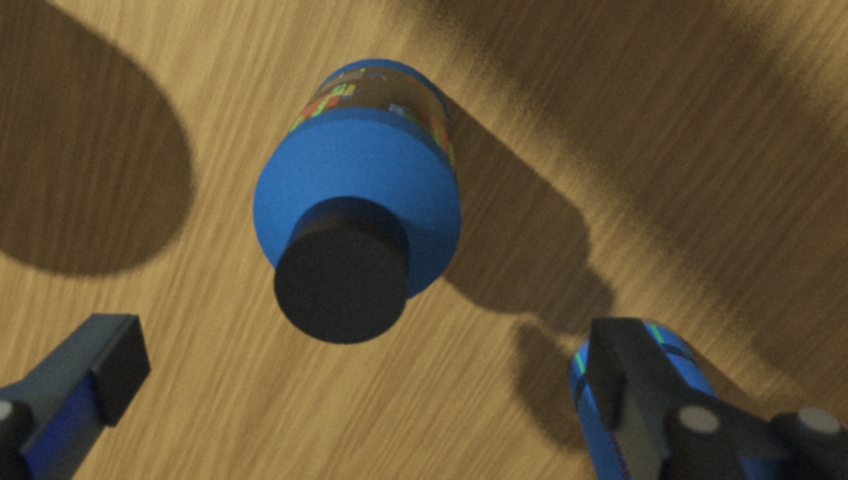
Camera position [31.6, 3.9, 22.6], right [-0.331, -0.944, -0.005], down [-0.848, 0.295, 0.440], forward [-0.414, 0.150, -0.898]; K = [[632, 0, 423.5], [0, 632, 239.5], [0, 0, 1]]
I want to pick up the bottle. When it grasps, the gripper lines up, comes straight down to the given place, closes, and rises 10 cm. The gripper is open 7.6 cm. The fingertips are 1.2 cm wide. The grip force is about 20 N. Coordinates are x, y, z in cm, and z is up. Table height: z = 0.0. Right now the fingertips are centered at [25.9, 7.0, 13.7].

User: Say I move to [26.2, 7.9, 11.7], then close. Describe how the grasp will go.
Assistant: The fingers miss it, and close on air.
